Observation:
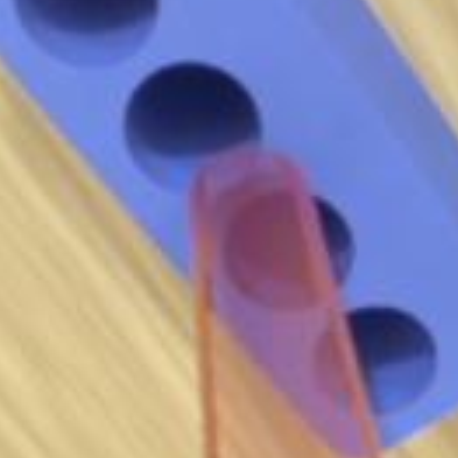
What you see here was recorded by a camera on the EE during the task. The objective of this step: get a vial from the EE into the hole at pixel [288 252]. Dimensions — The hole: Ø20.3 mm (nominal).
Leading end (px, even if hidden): (249, 204)
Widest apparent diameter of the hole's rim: 132 px
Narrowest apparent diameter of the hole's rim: 121 px
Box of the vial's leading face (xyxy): [193, 149, 305, 257]
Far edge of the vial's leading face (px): (249, 257)
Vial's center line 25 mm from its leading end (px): (260, 269)
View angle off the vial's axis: 20°
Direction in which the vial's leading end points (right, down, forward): [-0.10, -0.54, 0.83]
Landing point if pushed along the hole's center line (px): (250, 192)
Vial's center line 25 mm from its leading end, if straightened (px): (245, 280)

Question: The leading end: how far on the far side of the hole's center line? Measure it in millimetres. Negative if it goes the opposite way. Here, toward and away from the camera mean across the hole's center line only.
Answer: -9.5

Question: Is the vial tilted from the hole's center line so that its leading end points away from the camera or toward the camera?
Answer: Away

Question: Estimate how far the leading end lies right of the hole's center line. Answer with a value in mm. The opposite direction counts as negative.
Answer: -6.0

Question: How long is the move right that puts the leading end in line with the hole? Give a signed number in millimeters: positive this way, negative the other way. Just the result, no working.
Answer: 6.0

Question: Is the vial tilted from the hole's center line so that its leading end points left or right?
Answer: Left

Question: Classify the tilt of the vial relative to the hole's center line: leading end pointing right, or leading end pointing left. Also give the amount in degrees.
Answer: Left, 4°
